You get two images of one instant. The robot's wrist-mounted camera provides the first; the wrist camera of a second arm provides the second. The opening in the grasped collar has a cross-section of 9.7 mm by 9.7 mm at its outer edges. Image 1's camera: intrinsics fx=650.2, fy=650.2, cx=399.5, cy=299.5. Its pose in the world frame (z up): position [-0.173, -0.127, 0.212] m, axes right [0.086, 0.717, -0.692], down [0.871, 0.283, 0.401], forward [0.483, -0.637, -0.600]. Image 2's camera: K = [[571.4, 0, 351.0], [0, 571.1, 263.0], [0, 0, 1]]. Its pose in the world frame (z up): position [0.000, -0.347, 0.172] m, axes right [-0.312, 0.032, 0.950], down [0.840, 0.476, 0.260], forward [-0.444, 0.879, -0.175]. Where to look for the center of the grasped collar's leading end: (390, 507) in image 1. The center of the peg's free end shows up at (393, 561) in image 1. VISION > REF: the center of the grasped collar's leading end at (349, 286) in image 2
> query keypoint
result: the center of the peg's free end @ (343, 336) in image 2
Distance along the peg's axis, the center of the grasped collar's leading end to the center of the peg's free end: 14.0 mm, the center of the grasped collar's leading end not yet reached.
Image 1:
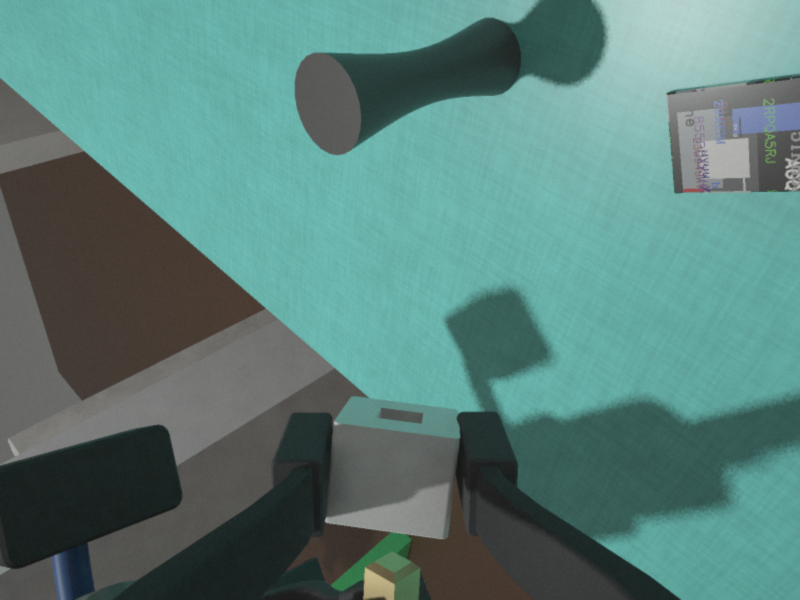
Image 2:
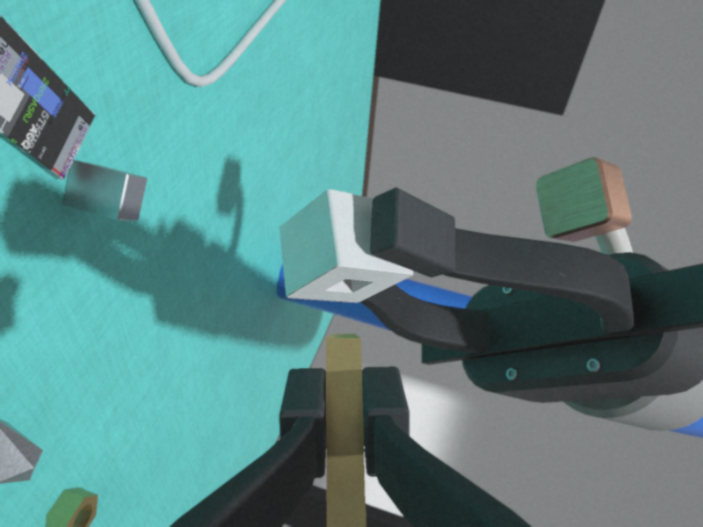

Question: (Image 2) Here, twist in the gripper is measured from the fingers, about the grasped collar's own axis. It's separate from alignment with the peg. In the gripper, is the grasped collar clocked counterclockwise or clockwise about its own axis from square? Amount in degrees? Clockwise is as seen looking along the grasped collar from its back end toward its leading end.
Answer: clockwise, 4.7 degrees
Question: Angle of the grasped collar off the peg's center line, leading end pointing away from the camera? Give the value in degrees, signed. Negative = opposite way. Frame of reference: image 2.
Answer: 1.1
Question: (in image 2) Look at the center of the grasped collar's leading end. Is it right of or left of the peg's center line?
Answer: right
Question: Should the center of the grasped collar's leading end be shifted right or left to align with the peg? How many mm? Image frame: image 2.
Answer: left, 2 mm
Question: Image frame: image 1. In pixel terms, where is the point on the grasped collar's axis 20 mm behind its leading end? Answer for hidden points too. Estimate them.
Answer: (400, 419)
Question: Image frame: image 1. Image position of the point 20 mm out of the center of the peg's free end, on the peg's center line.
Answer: (397, 479)
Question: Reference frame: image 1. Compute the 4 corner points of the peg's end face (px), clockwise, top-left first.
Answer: (374, 561), (391, 551), (411, 561), (394, 572)
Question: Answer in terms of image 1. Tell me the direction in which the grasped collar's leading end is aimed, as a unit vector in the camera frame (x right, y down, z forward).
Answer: [-0.11, 0.99, 0.07]
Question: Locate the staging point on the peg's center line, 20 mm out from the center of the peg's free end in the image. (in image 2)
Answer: (342, 265)
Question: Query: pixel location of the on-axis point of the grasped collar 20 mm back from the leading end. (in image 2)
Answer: (339, 219)
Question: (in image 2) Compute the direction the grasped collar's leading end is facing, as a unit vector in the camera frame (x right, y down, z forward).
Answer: [0.14, 0.93, -0.33]
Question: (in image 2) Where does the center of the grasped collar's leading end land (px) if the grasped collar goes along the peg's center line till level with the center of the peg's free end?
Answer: (350, 336)
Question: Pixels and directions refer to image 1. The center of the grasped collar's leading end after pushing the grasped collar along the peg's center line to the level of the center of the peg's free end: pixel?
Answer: (387, 565)
